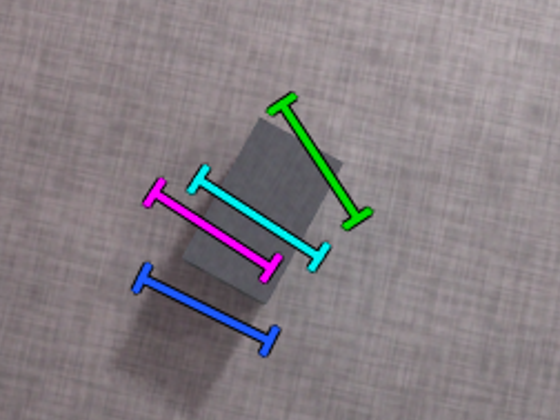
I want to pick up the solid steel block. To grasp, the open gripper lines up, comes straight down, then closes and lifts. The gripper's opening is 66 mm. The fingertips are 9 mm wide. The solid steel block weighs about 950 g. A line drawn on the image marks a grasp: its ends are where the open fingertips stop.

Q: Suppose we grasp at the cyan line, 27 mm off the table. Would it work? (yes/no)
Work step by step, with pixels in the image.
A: Open fingertips: (198, 179) and (319, 257)
Way in: clear.
The fingers overlap it by 12 mm from their tips.
Width at the pads: 43 mm
Once gripped, the pads press on it about 5° from head-on.
Weight: about 950 g
Center of mass: (261, 214), 3 mm horizontally from the middle of where it's gripped
The pads can hold that.
Answer: yes
